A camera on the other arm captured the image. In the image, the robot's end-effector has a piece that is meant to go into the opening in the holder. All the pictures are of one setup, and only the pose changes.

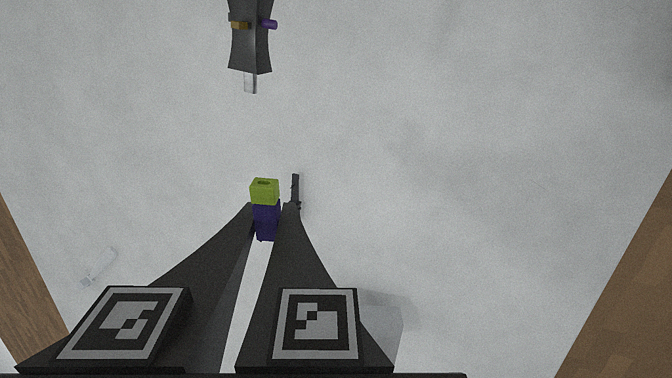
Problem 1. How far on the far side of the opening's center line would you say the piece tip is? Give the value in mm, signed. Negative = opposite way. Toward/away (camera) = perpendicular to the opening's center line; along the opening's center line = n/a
-2.0
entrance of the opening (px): (263, 182)

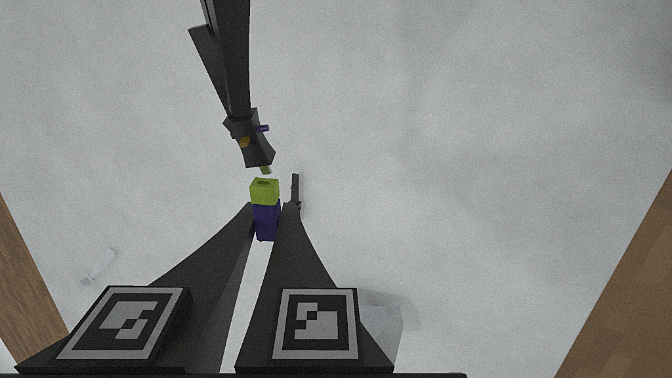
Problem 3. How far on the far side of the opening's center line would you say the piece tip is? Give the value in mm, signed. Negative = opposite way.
+4.6
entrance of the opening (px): (263, 182)

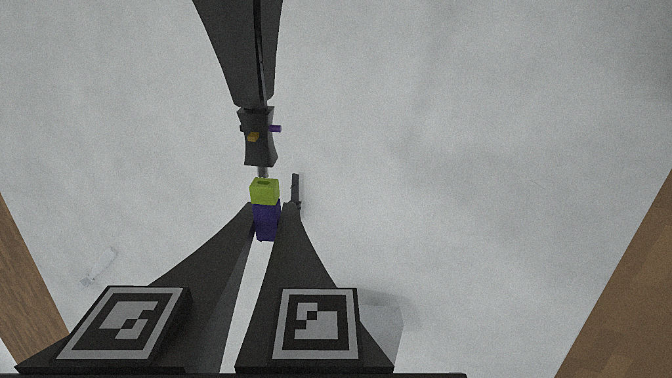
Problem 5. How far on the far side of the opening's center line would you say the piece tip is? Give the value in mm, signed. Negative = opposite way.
-0.1
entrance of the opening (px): (263, 182)
